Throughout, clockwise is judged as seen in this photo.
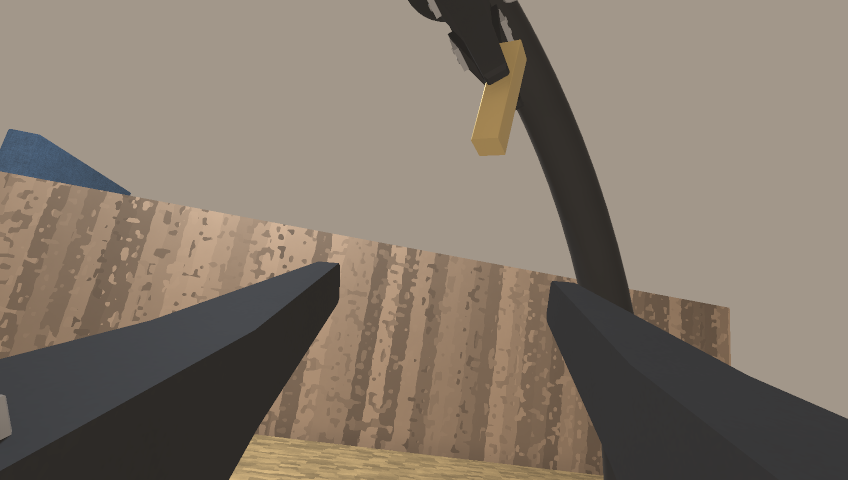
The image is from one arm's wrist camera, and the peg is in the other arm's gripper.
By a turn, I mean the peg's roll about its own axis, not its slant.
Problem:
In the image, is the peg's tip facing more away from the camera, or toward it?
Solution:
toward
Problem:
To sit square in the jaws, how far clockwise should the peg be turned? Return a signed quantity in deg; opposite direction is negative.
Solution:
-6
